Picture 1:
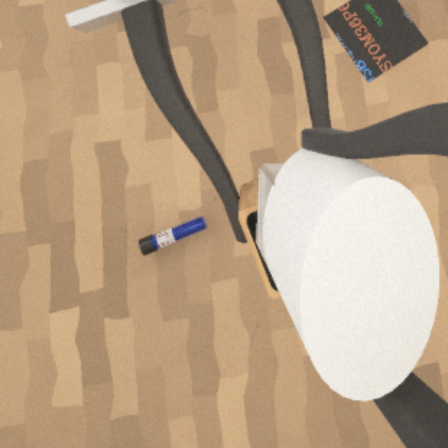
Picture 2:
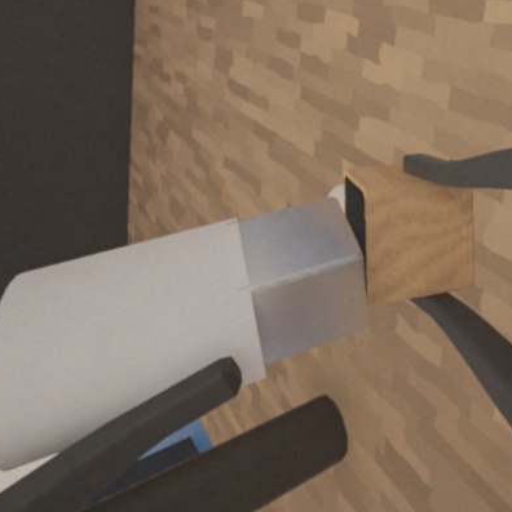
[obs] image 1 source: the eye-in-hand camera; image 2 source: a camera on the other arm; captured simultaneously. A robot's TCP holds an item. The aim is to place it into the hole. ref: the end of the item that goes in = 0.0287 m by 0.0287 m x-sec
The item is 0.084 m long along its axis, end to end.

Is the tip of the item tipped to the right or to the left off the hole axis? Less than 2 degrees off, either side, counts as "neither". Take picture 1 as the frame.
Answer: left
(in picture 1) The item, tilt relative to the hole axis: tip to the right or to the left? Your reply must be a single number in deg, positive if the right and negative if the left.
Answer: -8
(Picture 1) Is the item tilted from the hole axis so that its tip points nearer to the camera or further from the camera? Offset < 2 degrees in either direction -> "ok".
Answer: further
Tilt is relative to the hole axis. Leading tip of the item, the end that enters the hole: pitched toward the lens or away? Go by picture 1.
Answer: Away
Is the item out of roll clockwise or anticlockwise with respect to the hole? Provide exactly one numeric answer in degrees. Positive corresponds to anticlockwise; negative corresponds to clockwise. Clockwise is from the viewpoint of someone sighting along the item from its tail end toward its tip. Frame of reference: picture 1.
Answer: -23
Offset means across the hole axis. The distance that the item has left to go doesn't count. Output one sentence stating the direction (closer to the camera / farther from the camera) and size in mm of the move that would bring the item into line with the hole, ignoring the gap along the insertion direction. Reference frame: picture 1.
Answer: Move it 14.4 mm farther from the camera.
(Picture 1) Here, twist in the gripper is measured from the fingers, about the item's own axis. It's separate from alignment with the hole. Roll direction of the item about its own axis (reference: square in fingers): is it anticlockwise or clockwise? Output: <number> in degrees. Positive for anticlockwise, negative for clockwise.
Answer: -6
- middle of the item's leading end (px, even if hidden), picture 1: [297, 203]
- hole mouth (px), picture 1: [299, 238]
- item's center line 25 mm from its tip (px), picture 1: [313, 221]
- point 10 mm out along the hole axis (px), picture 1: [302, 249]
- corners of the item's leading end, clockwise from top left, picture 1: [260, 164], [336, 164], [333, 240], [257, 243]
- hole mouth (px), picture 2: [354, 231]
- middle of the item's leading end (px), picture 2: [351, 259]
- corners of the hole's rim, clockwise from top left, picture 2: [344, 173], [365, 193], [367, 299], [346, 263]
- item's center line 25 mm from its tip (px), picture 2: [265, 285]
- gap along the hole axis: 4.0 mm
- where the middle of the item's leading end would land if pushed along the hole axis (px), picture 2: [365, 257]
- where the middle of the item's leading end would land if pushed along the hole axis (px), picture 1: [296, 199]
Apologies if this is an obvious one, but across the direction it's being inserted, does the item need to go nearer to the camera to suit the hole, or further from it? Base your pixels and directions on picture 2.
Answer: further
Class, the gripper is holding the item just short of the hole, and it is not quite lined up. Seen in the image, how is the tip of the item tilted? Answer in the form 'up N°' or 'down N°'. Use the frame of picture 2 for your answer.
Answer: up 9°
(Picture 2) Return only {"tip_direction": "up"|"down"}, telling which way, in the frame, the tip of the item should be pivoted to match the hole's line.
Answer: {"tip_direction": "down"}
